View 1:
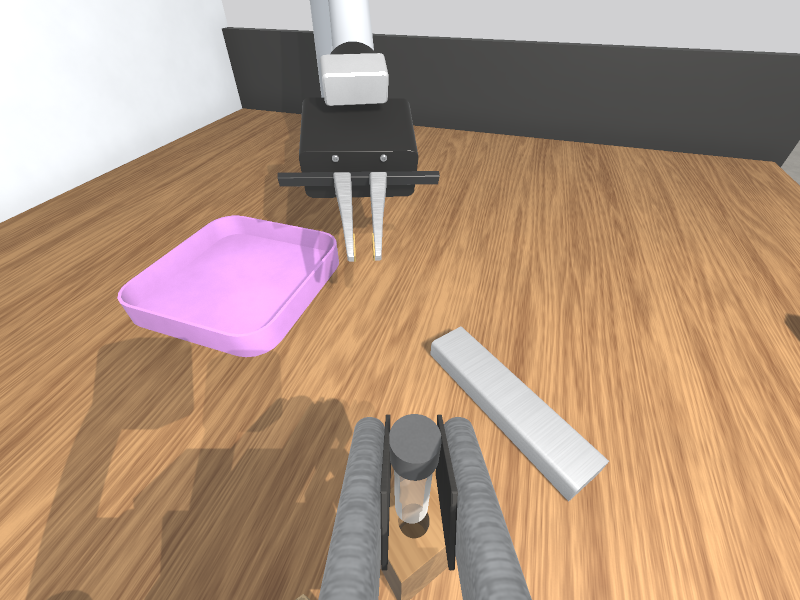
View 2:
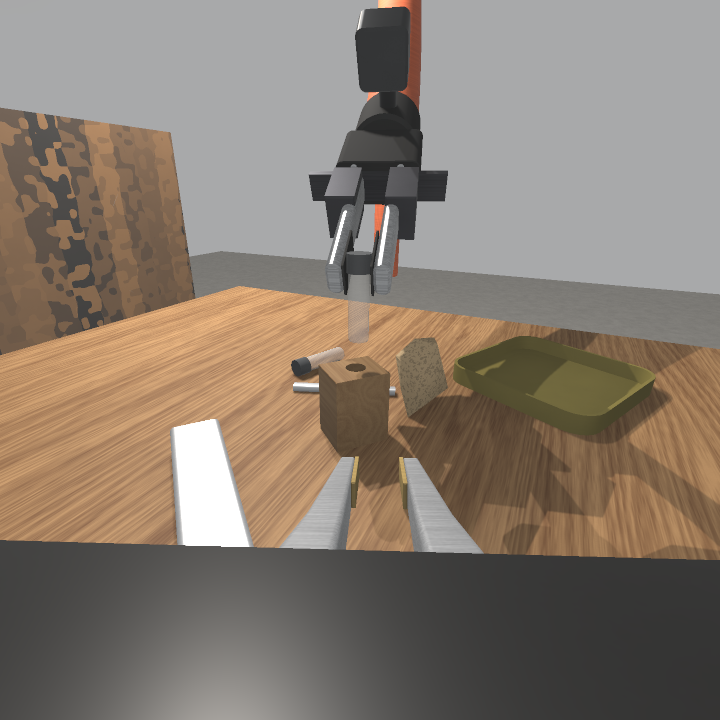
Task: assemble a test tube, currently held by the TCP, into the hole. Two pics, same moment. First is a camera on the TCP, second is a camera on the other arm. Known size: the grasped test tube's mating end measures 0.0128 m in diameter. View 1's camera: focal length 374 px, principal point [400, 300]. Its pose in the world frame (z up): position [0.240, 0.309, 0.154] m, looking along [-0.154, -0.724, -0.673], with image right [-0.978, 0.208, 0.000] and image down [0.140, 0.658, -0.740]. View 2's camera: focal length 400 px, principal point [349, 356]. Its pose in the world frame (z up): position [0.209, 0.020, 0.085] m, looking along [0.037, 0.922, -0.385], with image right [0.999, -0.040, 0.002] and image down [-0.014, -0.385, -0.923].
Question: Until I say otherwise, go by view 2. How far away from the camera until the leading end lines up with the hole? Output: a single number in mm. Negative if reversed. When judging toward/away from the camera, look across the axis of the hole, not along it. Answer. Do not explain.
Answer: -0.6

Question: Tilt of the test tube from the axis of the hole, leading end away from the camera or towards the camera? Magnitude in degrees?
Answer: 0°

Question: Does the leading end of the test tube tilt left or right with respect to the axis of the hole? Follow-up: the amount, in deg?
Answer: 0°

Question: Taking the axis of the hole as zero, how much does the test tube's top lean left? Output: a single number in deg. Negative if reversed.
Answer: 0

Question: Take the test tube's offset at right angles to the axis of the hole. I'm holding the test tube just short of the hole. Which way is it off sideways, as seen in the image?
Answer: Right.

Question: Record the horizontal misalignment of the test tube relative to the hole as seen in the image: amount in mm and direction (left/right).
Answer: 1.5 mm right
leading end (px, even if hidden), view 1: [411, 506]
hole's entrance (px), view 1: [413, 520]
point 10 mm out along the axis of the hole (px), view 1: [414, 511]
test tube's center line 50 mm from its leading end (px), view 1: [414, 444]
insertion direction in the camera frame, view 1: [0.00, 0.74, 0.67]
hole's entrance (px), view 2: [355, 367]
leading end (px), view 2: [358, 340]
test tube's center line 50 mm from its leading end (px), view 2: [359, 259]
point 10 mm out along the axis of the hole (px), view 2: [355, 353]
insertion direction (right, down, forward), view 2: [0.00, 0.92, 0.38]
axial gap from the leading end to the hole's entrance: 18.8 mm
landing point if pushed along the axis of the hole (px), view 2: [358, 367]
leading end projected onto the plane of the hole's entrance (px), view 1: [410, 522]

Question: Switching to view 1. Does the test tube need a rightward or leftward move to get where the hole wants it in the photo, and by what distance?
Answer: Rightward, 1.3 mm

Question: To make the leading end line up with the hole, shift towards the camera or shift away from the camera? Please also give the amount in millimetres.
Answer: away, 1.0 mm

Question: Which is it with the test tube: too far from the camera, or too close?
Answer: Too close to the camera, 1.0 mm.
